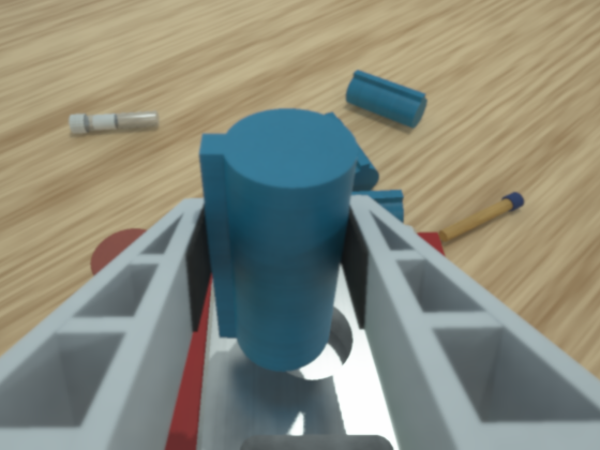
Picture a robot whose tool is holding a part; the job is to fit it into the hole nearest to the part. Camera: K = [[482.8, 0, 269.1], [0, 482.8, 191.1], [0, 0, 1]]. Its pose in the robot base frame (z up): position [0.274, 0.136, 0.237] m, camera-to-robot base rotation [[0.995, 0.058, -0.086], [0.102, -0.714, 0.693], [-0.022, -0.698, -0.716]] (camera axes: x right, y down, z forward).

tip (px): (282, 327)
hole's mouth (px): (309, 335)
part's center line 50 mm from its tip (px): (288, 178)
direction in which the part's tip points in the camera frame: [-0.01, 0.75, 0.66]
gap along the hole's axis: 12 mm
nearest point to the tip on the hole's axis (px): (311, 313)
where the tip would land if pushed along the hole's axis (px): (282, 349)
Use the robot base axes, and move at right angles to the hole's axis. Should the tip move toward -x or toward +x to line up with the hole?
+x
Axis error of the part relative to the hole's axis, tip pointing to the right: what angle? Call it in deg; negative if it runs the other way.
-1.3
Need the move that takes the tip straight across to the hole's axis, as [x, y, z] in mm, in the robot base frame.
[7.3, 4.6, 0.0]
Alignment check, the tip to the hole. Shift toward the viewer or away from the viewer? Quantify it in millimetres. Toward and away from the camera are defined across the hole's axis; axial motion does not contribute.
away, 4 mm
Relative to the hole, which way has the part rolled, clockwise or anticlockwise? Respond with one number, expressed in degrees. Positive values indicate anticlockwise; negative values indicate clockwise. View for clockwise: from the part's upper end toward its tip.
0.0
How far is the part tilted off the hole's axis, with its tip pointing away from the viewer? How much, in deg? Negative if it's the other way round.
-4.8
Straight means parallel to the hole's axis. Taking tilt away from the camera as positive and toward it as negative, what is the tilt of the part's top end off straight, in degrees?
+4.8°
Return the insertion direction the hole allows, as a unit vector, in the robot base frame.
[0.00, 0.00, -1.00]
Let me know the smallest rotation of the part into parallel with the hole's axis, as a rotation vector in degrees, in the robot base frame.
[5, -1, 0]
